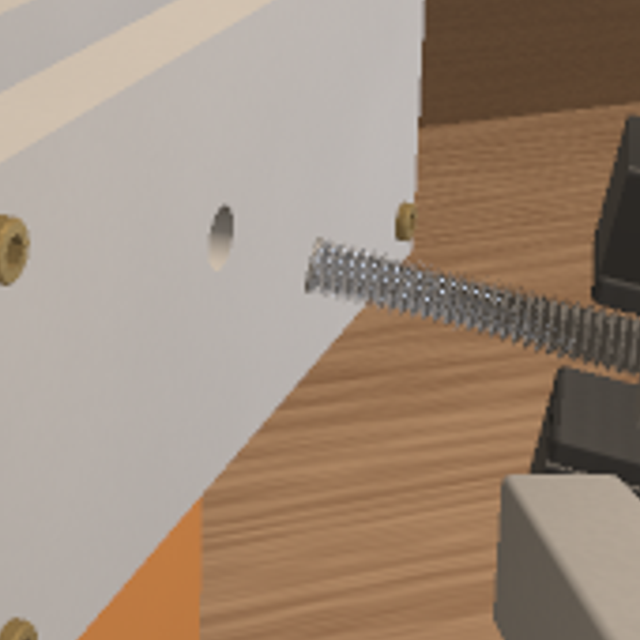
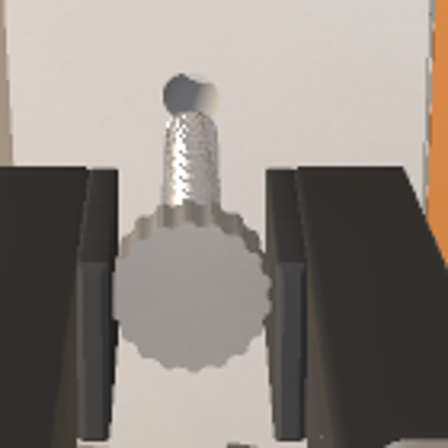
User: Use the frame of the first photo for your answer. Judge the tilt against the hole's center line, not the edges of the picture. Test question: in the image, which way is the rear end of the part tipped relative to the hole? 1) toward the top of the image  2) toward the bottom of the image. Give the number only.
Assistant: 2
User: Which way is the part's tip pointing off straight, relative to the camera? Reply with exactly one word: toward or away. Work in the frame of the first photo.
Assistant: toward
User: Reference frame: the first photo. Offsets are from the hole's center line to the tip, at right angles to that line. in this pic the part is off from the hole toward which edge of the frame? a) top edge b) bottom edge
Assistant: b
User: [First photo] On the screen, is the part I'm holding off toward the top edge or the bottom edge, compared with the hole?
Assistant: bottom
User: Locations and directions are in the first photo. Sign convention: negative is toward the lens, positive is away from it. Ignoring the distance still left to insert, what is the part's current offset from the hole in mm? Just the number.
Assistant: 1.3
